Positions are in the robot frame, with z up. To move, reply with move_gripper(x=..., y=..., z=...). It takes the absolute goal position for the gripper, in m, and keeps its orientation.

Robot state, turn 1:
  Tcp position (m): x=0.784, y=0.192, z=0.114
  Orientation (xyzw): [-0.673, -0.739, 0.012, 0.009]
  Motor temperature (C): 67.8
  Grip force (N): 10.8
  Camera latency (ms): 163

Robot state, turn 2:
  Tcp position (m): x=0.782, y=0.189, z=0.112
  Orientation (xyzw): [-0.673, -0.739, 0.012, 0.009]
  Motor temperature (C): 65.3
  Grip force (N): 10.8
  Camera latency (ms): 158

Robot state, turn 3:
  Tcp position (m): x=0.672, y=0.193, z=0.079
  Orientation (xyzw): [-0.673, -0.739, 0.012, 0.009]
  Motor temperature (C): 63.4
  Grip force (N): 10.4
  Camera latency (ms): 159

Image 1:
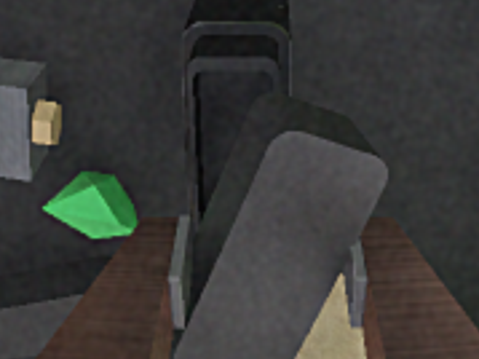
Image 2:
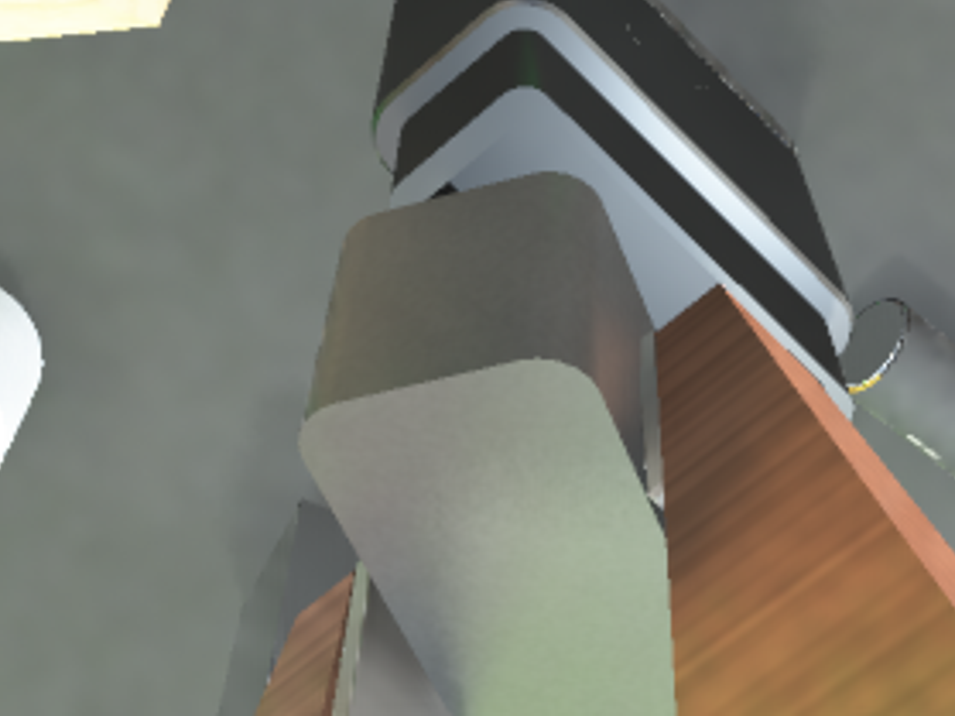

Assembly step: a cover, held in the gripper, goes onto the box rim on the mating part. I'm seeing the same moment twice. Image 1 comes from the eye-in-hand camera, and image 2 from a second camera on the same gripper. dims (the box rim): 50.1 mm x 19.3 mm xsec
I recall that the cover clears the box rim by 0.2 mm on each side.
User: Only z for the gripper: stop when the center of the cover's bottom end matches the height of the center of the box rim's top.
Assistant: move_gripper(x=0.672, y=0.193, z=0.063)

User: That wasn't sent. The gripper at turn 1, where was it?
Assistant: x=0.784, y=0.192, z=0.114

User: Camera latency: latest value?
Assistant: 159 ms
